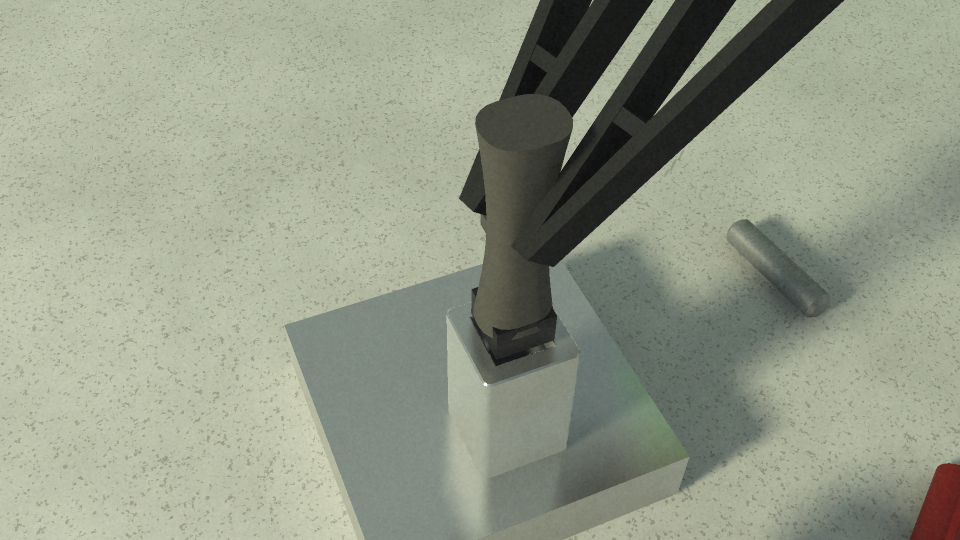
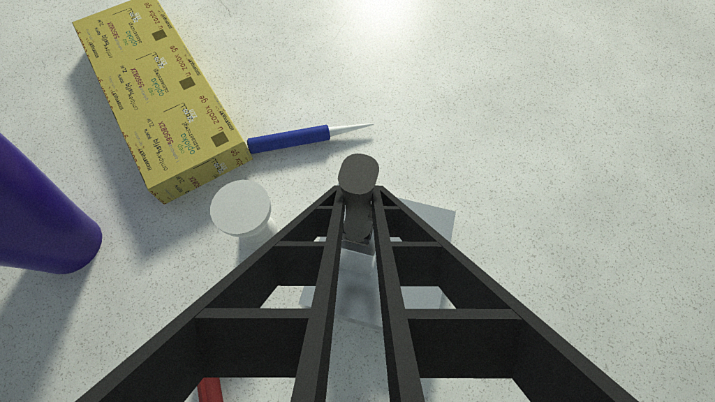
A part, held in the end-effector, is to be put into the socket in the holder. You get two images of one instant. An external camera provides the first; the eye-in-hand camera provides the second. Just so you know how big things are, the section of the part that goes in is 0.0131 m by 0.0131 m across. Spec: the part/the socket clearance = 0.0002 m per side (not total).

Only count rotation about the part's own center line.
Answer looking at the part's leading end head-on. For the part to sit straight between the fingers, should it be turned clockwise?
yes
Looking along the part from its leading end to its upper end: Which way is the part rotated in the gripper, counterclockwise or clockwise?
counterclockwise
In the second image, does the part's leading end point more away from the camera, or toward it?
away
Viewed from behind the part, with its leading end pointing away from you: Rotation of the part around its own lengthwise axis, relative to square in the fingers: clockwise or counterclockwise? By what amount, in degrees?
clockwise, 15 deg
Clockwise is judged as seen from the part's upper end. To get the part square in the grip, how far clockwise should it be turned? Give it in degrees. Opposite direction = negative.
-15
